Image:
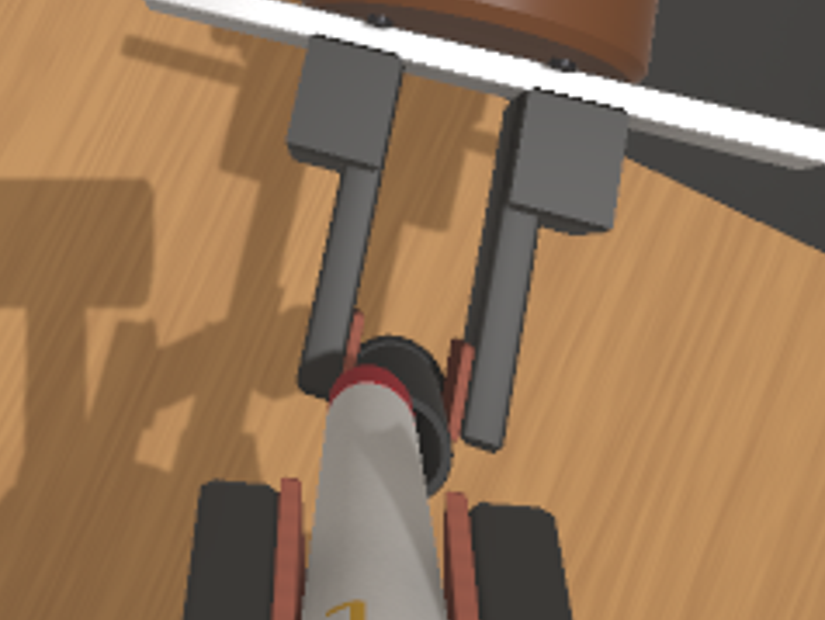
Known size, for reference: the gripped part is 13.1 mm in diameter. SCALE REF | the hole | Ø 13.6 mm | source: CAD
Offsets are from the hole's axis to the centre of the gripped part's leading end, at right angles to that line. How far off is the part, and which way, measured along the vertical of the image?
7.8 mm toward the top
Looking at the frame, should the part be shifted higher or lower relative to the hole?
Lower
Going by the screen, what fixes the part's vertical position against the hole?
Bring it lower
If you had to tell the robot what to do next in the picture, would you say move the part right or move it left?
I'd say move it right.
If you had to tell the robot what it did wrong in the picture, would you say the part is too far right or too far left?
I'd say it's too far left.
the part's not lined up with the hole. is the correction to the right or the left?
to the right
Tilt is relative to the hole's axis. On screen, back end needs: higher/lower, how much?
Lower, 2°
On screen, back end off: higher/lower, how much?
Higher, 2°
